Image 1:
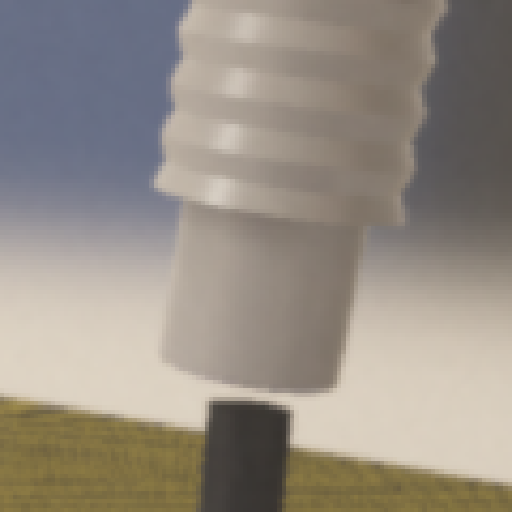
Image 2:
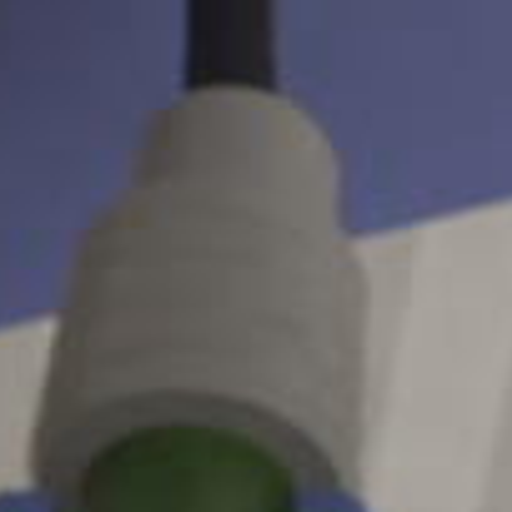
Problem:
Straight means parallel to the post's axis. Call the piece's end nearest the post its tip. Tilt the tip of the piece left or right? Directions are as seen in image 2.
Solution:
Left
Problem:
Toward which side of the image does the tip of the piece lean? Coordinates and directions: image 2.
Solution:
Right
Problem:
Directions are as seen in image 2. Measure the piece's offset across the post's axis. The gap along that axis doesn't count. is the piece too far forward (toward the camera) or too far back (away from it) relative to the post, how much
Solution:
too far forward, 1.7 mm
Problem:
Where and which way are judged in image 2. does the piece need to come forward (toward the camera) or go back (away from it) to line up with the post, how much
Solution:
back, 1.7 mm
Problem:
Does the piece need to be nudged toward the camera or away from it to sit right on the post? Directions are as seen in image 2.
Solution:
Away from it
